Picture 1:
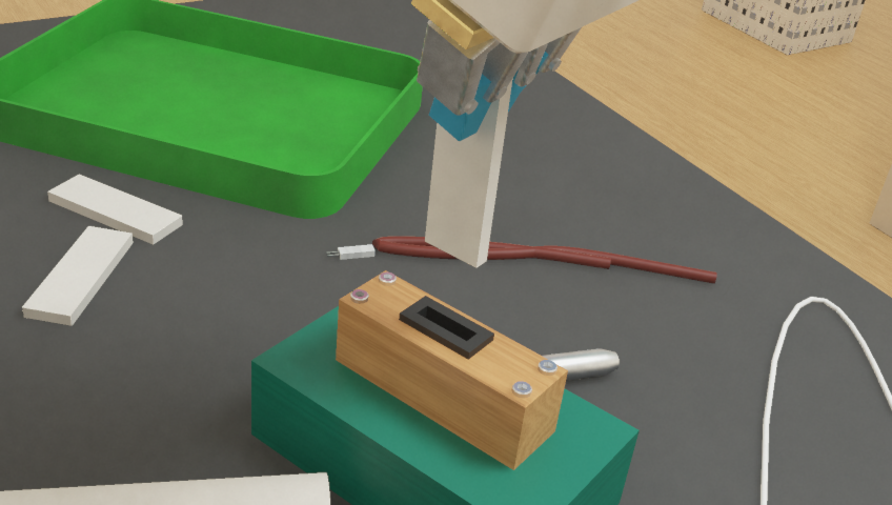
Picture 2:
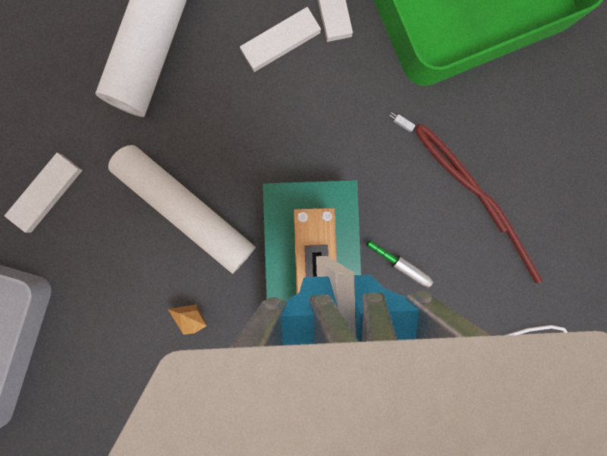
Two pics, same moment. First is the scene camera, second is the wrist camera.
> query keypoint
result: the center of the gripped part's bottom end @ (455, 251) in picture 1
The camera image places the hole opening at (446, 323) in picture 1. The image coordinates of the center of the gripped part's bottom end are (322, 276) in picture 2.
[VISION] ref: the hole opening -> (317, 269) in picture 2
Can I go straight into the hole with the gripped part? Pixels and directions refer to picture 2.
Yes. It's lined up and straight, so push it straight in.
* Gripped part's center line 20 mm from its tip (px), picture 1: (461, 203)
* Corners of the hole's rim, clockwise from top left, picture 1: (416, 313), (427, 305), (477, 333), (466, 341)
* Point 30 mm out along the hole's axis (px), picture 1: (455, 256)
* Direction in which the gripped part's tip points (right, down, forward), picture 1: [-0.09, 0.83, 0.55]
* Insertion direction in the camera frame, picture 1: [-0.10, 0.83, 0.55]
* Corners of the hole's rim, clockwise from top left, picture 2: (311, 252), (321, 251), (322, 287), (313, 287)
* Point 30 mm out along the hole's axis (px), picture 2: (322, 276)
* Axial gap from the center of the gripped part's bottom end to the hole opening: 32.1 mm
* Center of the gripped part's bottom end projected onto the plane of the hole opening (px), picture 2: (317, 269)
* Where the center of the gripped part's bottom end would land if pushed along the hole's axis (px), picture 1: (446, 323)
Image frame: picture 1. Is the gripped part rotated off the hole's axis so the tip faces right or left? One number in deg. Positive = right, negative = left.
0
